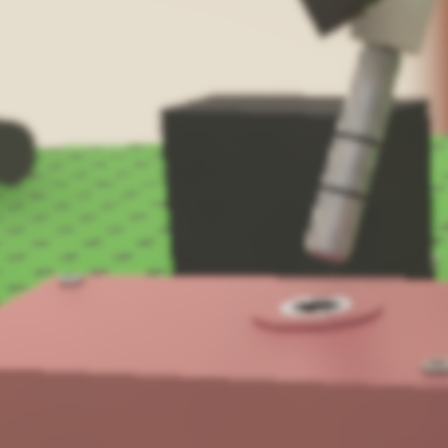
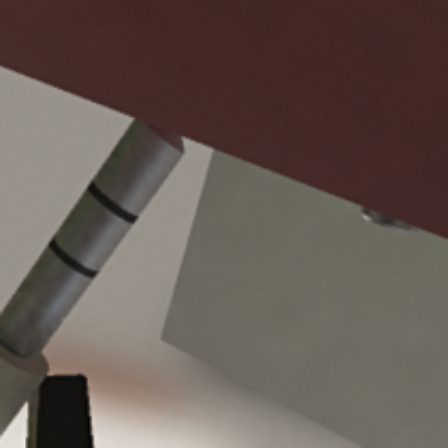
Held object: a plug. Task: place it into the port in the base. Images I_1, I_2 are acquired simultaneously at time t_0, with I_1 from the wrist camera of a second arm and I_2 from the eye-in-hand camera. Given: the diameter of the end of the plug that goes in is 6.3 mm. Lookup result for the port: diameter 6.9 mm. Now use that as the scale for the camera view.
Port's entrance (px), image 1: (316, 306)
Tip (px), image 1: (325, 258)
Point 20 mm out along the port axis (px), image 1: (308, 159)
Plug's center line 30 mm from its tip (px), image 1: (383, 46)
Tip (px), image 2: (166, 126)
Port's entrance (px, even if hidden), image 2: (265, 129)
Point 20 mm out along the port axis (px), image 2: (205, 326)
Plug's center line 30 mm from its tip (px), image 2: (11, 345)
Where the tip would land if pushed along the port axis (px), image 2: (175, 92)
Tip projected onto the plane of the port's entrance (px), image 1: (326, 281)
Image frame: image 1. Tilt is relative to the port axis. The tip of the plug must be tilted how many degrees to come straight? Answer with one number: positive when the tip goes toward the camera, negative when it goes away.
-12°
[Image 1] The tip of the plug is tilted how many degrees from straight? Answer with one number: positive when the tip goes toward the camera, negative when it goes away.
+12°
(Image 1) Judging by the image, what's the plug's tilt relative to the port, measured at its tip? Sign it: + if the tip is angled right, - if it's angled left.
-19°
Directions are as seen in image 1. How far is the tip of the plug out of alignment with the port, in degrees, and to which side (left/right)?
19 degrees, left
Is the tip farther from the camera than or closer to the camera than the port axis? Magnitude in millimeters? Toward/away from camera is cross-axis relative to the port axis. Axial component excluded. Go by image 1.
Farther, 13.6 mm
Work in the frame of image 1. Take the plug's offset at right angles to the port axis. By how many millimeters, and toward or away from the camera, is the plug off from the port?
13.6 mm away from the camera.
